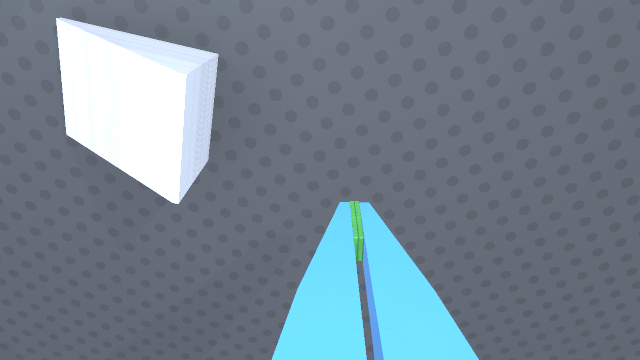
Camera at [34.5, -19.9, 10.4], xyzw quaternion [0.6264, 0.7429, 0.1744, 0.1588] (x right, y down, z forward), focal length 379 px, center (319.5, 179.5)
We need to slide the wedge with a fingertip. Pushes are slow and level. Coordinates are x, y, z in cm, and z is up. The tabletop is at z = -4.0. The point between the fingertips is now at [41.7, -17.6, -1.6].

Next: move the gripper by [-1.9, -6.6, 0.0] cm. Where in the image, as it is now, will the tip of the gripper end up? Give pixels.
[172, 134]

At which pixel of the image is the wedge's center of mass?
[148, 108]

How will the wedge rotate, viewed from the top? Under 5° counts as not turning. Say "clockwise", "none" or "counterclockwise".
none
